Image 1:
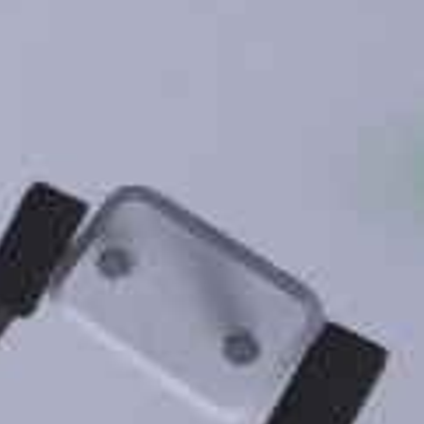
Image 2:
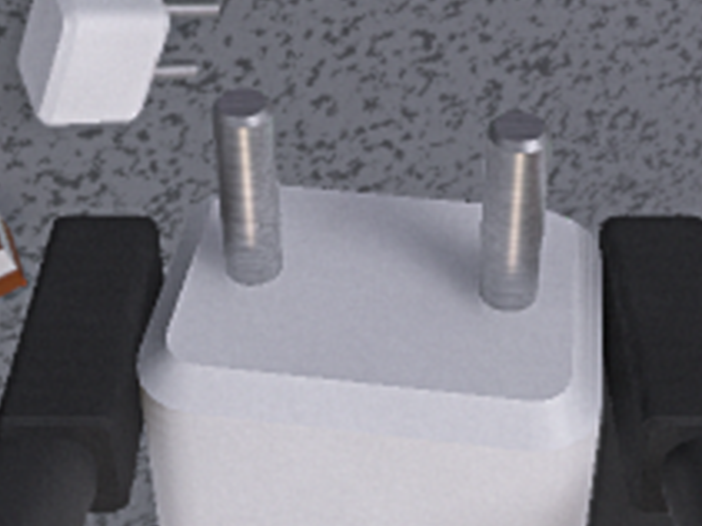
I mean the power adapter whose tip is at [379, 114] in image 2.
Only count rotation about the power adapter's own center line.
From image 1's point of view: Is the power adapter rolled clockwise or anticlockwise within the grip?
Clockwise
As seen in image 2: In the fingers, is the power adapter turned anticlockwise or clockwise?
Clockwise
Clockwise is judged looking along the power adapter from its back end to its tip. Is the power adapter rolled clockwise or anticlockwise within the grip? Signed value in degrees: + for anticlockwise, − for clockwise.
8
